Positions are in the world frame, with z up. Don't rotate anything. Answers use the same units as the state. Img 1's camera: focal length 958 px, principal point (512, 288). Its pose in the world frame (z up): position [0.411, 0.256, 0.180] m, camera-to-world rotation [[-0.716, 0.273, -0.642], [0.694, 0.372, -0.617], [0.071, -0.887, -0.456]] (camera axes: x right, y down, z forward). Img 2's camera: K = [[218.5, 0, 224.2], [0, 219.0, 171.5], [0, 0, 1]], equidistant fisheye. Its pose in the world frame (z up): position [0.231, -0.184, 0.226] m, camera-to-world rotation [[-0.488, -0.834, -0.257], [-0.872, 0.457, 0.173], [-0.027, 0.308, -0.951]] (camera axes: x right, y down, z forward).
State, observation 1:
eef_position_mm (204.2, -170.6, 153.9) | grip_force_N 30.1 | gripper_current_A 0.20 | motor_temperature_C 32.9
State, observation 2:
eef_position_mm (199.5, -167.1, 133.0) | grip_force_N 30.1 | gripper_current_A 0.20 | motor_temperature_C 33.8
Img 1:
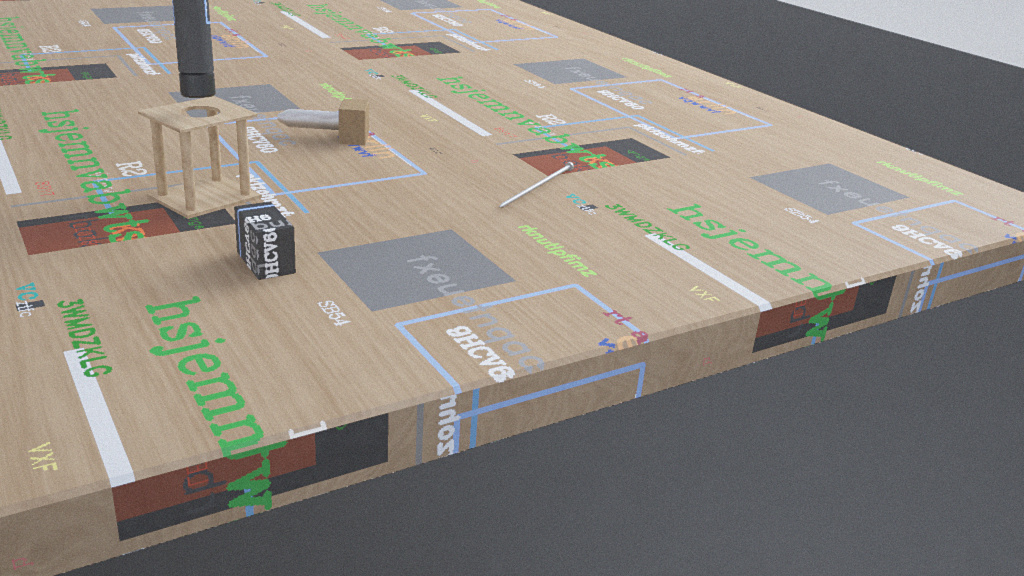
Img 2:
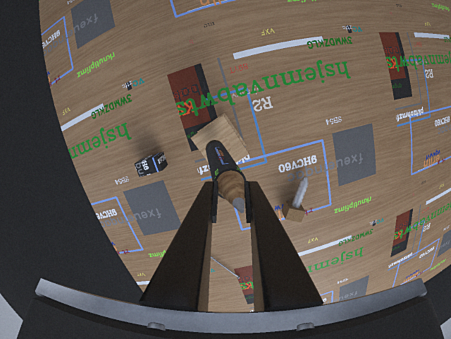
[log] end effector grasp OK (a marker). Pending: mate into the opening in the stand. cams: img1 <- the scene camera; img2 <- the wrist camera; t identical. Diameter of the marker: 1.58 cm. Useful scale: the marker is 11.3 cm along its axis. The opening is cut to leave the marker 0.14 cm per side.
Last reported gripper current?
0.20 A
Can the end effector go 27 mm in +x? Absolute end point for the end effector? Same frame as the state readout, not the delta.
(226.5, -167.1, 133.0)
